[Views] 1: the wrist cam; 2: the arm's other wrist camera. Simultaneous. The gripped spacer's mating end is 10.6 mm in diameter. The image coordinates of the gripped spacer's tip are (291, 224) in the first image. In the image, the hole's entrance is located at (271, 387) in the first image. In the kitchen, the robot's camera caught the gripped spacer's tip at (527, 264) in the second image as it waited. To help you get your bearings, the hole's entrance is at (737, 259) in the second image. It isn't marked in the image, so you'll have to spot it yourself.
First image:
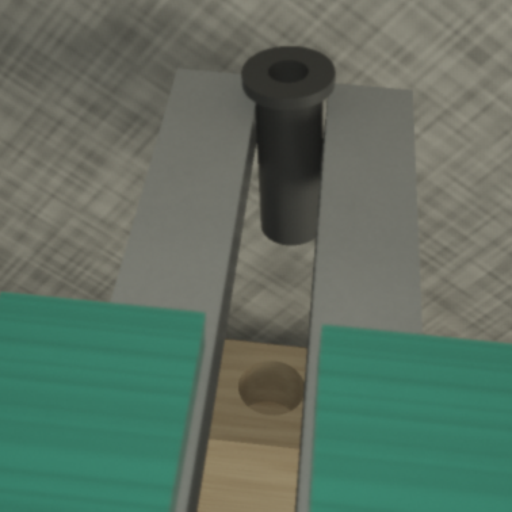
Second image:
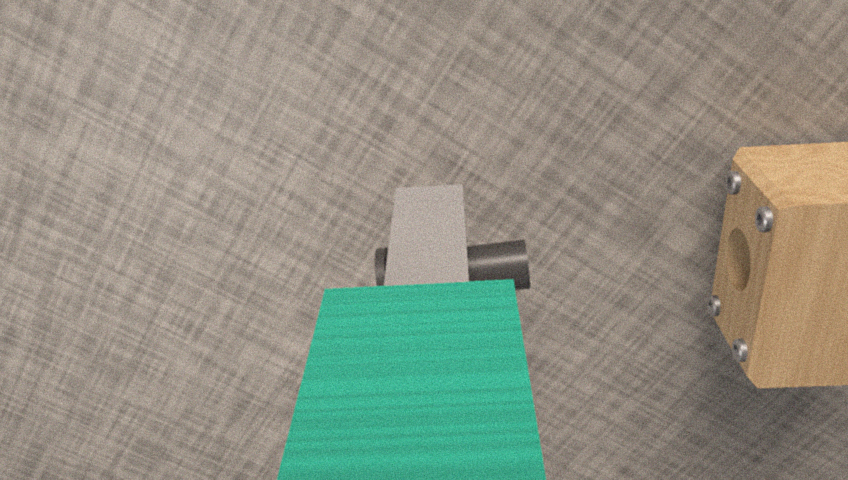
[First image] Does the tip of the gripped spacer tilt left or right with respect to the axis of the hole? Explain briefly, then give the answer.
Tip at (291, 224)
30 mm back along its center line: (288, 78)
If it were straight, that would be at (305, 79)
The difference has a component of 17.3 px left
At about 6.61 px/mm, that's 17.3 / 6.61 = 2.6 mm
Its back end leans asin(2.6 / 30) = 5° that way, so its tip points right
=> right
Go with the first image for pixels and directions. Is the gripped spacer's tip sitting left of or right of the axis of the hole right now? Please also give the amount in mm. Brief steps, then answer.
Tip at (291, 224), hole at (271, 387)
Gap along the axis ≈ 43.5 mm
Pushed straight in, it lands at (275, 385)
Its miss has a component of 4.1 px right
Scale that way ≈ 5.11 px/mm
Offset = 4.1 / 5.11 = 0.8 mm
=> right, 0.8 mm
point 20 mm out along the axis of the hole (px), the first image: (278, 318)
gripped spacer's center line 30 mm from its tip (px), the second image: (387, 280)
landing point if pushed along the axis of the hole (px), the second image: (737, 254)
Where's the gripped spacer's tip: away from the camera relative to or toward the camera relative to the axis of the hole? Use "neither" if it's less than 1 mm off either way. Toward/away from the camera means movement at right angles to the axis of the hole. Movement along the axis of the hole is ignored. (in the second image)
neither
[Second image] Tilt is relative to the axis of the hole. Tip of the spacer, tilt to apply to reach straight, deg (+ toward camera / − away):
-3°
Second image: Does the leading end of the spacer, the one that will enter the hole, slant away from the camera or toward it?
toward
